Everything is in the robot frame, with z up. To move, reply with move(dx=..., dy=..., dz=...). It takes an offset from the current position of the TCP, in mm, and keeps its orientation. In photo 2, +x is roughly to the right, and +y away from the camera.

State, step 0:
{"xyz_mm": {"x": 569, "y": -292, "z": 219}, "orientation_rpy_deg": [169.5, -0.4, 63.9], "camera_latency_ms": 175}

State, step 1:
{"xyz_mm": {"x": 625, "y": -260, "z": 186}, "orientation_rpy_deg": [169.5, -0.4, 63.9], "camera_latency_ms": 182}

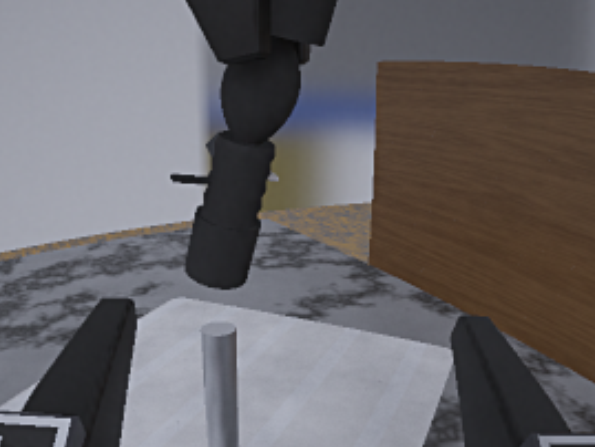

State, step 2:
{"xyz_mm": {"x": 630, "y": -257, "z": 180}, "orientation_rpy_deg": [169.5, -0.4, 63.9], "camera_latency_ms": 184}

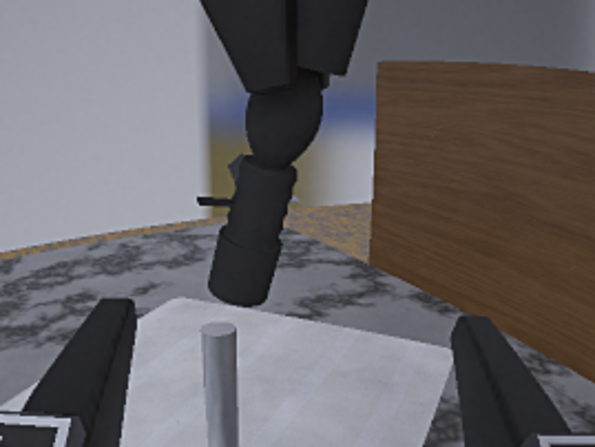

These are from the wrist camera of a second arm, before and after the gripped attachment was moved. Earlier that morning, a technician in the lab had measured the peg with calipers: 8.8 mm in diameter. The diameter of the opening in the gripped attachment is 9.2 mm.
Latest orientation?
[169.5, -0.4, 63.9]

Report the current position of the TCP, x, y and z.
{"x": 630, "y": -257, "z": 180}

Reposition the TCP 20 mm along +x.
move(dx=20, dy=0, dz=0)
